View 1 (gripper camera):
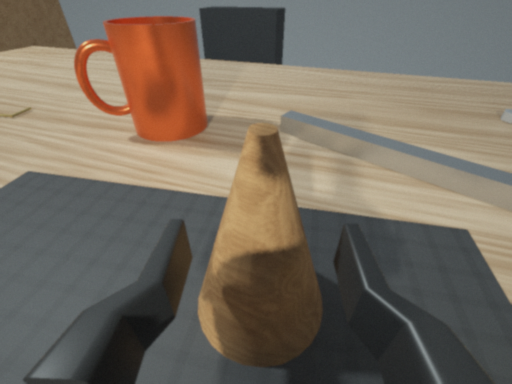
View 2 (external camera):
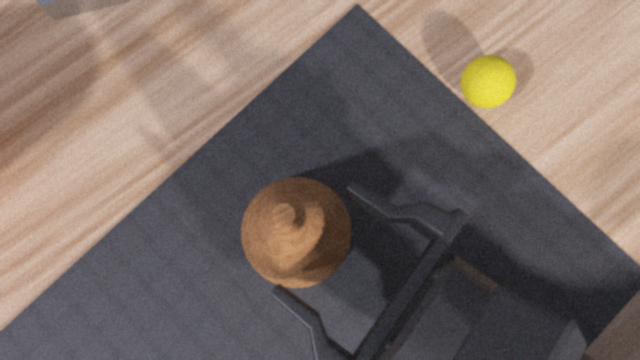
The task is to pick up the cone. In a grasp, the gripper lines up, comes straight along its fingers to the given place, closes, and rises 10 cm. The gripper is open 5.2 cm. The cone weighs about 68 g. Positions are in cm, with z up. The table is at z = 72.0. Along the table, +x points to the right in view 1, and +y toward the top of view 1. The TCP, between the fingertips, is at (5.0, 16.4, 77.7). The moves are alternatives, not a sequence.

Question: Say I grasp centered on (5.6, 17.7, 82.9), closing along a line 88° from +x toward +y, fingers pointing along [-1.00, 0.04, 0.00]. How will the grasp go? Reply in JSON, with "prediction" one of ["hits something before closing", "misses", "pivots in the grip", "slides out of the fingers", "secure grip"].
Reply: {"prediction": "misses"}

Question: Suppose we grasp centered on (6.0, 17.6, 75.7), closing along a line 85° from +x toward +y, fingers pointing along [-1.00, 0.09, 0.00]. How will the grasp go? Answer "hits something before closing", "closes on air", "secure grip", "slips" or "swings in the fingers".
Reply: hits something before closing
